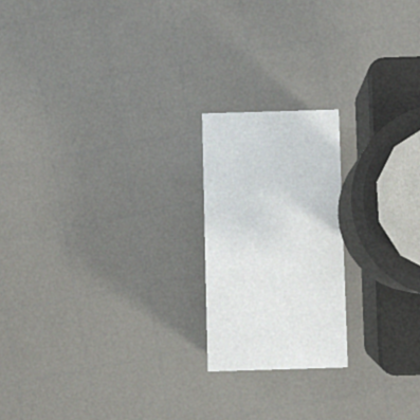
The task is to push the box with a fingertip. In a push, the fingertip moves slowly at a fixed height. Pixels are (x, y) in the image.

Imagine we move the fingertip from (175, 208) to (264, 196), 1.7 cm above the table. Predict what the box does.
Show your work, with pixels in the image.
In the image, it goes mostly right.
The center of mass is at (274, 240).
The push's line passes above the center of mass.
Pushing right, above the center of mass, turns it clockwise.
Answer: It slides, and turns clockwise by about 20° (seen from above).
